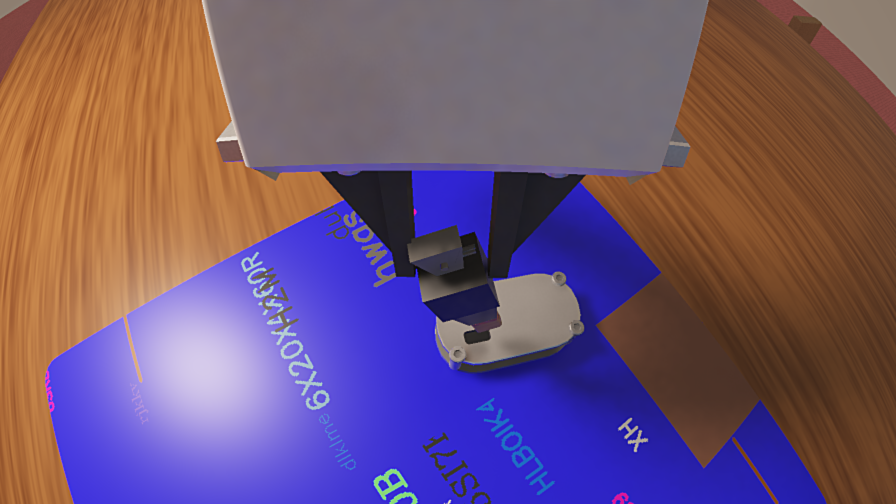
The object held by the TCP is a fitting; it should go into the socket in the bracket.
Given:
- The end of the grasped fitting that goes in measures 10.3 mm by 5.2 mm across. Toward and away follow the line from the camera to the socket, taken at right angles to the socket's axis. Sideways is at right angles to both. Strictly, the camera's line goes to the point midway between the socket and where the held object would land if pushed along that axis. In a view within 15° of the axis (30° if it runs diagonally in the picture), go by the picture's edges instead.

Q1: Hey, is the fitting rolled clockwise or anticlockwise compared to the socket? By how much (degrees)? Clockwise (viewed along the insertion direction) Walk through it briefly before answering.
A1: Across its leading end, its midline runs from (475,327) to (500,320)
Matched to the socket, that would run from (476,327) to (500,319)
So it's rolled about 2° clockwise
Answer: clockwise, 2°
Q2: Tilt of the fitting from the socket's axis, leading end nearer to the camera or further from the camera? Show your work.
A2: Leading end at (488,323)
50 mm back along its center line: (453,273)
If it were straight, that would be at (513,258)
The difference has a component of 29.3 px nearer to the camera
At about 3.17 px/mm, that's 29.3 / 3.17 = 9.2 mm
Its upper end leans asin(9.2 / 50) = 11° that way, so its leading end points further from the camera
Answer: further
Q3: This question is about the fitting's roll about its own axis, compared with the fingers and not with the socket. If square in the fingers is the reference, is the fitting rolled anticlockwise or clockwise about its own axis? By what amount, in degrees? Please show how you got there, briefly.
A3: Across its leading end, its midline runs from (475,327) to (500,320)
Square in the fingers, that would run from (475,324) to (501,322)
So it's rolled about 12° anticlockwise
Answer: anticlockwise, 12°
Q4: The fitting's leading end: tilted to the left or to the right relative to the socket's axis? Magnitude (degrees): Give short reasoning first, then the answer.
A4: Leading end at (488,323)
50 mm back along its center line: (453,273)
If it were straight, that would be at (513,258)
The difference has a component of 51.1 px to the left
At about 3.63 px/mm, that's 51.1 / 3.63 = 14.1 mm
Its upper end leans asin(14.1 / 50) = 16° that way, so its leading end points to the right
Answer: right, 16°
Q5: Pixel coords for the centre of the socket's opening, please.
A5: (477,335)
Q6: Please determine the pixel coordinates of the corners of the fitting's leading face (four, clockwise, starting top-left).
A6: (474,321), (499,314), (502,326), (477,333)
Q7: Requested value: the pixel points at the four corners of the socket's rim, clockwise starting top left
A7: (462,331), (488,326), (492,339), (466,345)
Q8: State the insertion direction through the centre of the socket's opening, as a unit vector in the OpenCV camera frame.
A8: [-0.06, 0.51, 0.86]
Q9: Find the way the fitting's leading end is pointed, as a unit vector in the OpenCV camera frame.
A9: [0.27, 0.43, 0.86]
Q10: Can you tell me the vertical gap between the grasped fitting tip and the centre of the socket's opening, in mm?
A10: 15.3 mm
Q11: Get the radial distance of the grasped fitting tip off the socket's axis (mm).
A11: 2.4 mm
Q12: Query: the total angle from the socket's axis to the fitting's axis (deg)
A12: 20°
